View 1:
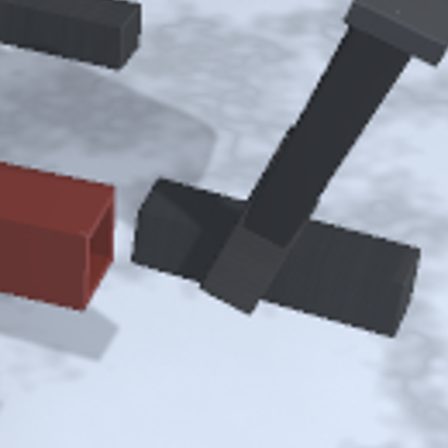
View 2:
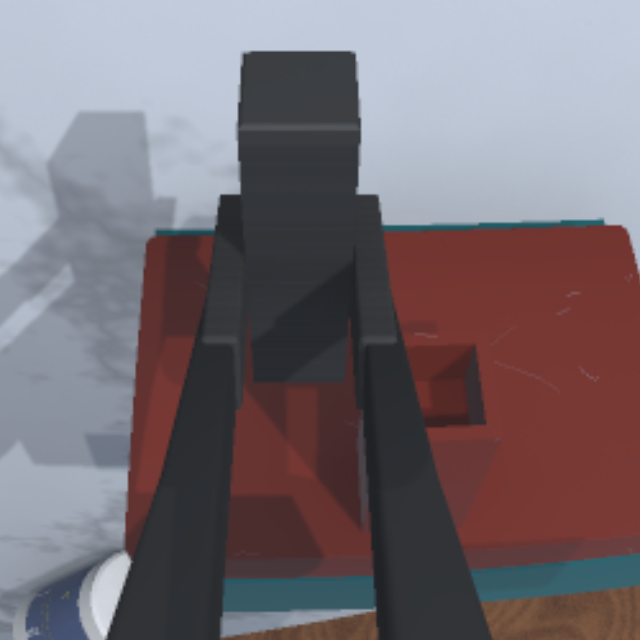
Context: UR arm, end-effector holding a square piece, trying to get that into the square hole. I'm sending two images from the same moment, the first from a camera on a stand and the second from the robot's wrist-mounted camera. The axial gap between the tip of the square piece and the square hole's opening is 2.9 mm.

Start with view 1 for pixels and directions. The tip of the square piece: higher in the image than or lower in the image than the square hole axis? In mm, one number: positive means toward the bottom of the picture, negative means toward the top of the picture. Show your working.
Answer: Tip at [143, 219], square hole at [100, 248]
Gap along the axis ≈ 2.9 mm
Pushed straight in, it lands at [131, 217]
Its miss has a component of 37.7 px toward the top of the picture
Scale that way ≈ 4.34 px/mm
Offset = 37.7 / 4.34 = 8.7 mm
So: -8.7
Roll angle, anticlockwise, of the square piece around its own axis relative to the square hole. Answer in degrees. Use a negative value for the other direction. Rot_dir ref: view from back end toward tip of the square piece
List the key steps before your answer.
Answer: Across its tip, its midline runs from [140, 243] to [147, 195]
Matched to the square hole, that would run from [140, 243] to [146, 195]
So it's rolled about 1° clockwise
So: -1
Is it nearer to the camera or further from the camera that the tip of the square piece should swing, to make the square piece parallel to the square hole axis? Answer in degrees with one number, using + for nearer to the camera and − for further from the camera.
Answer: -3
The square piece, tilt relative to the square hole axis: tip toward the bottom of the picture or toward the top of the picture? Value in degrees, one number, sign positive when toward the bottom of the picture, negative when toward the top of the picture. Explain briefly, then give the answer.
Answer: Tip at [143, 219]
50 mm back along its center line: [366, 281]
If it were straight, that would be at [368, 268]
The difference has a component of 14.0 px toward the bottom of the picture
At about 4.45 px/mm, that's 14.0 / 4.45 = 3.1 mm
Its back end leans asin(3.1 / 50) = 4° that way, so its tip points toward the top of the picture
So: -4
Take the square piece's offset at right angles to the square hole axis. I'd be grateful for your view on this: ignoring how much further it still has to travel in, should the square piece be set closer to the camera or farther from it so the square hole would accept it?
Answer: closer
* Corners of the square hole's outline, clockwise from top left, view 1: [112, 201], [110, 257], [88, 296], [89, 239]
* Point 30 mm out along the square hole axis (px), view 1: [235, 278]
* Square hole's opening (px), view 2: [435, 385]
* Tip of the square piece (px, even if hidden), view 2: [299, 347]
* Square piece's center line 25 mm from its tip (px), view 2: [299, 256]
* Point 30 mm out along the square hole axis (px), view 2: [459, 293]
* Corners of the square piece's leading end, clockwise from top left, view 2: [259, 313], [338, 313], [340, 381], [257, 381]
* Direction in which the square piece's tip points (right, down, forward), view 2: [0.00, 0.71, 0.70]
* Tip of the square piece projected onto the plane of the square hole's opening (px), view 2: [299, 354]
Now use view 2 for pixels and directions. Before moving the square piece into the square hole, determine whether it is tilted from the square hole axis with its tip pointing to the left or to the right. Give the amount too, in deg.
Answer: 1 deg right
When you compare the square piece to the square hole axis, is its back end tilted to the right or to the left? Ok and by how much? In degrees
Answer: 1 deg left
